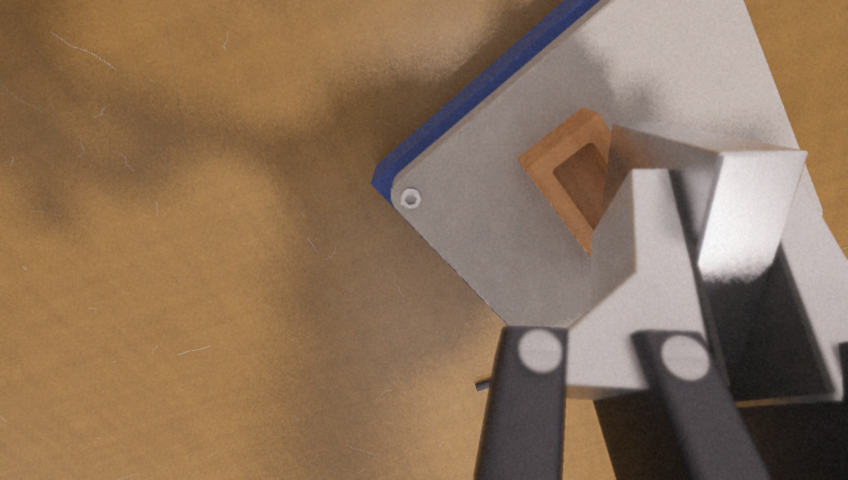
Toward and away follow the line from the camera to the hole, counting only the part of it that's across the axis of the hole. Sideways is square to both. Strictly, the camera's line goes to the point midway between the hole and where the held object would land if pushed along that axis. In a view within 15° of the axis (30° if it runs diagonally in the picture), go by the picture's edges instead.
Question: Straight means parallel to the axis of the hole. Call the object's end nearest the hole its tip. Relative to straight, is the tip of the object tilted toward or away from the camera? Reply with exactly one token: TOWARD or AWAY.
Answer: AWAY
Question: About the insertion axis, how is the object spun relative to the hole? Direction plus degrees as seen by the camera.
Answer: CW 37.9°
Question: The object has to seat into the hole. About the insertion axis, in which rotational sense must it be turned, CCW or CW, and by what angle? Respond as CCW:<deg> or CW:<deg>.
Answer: CCW:37.9
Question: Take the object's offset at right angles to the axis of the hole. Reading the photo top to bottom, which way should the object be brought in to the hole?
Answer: Toward the bottom
